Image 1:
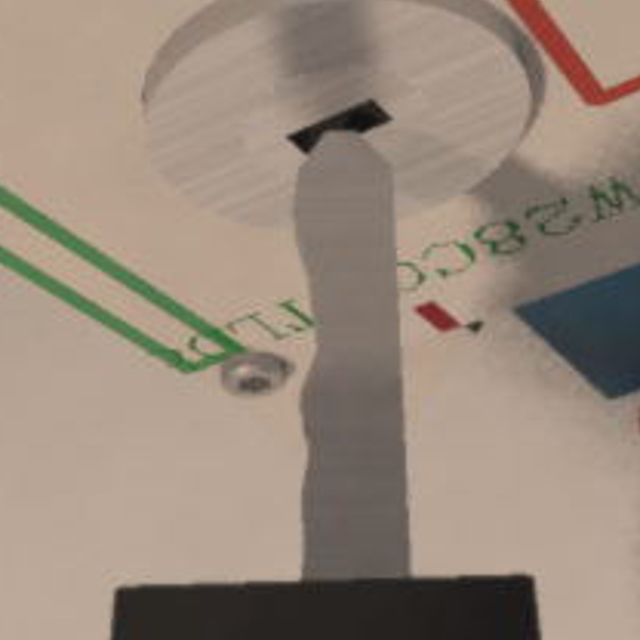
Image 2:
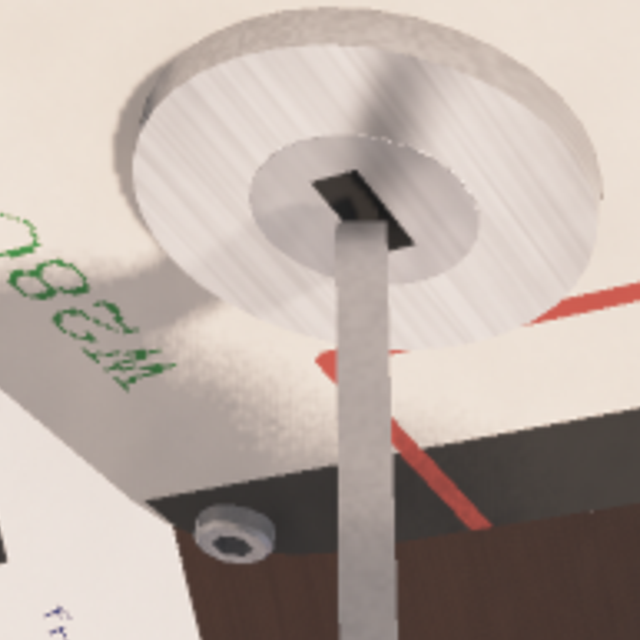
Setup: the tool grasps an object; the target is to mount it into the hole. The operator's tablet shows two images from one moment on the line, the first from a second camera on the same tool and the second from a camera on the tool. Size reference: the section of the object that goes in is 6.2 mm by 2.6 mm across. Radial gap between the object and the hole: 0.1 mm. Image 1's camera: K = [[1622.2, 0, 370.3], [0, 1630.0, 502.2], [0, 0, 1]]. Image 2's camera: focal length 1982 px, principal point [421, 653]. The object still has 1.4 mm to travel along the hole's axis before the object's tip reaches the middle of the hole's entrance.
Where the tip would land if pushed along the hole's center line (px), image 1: [339, 127]
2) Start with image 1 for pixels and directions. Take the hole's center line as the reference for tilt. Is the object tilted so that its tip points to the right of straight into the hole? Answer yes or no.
yes
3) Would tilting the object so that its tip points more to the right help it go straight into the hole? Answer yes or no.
no
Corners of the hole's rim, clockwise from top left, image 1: [284, 135], [372, 97], [394, 119], [307, 156]
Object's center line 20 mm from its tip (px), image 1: [348, 409]
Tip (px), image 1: [341, 145]
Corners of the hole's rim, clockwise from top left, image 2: [309, 181], [356, 168], [416, 244], [371, 255]
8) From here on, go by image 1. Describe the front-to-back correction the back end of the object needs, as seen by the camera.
Leaning away from the camera
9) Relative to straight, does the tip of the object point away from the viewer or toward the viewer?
away
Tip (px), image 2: [361, 234]
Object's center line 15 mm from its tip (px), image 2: [365, 469]
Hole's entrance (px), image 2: [364, 213]
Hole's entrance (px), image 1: [339, 127]
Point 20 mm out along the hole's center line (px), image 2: [308, 545]
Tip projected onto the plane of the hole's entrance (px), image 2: [364, 213]
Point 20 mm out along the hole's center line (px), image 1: [374, 412]
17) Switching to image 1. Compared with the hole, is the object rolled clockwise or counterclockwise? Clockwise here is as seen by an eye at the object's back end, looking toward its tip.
Clockwise
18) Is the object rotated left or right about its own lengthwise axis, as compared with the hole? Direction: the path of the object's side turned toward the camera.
Right
